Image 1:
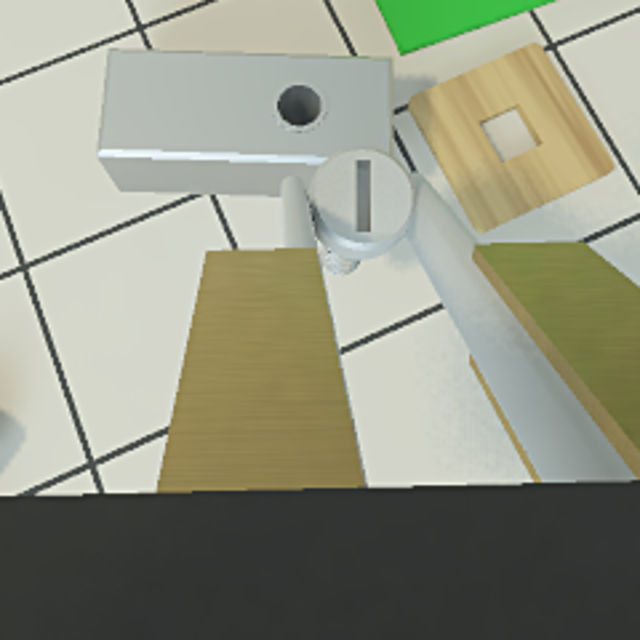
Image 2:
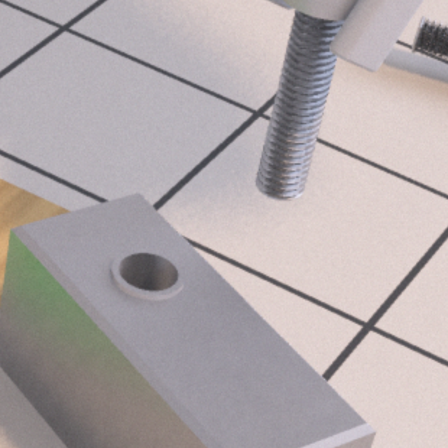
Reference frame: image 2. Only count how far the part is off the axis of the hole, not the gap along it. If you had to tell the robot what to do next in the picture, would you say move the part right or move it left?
I'd say move it left.

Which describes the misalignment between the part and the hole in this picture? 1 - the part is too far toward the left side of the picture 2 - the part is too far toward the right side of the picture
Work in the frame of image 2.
2

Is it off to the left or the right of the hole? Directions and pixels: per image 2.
right

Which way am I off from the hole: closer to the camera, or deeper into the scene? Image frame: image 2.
Deeper into the scene.
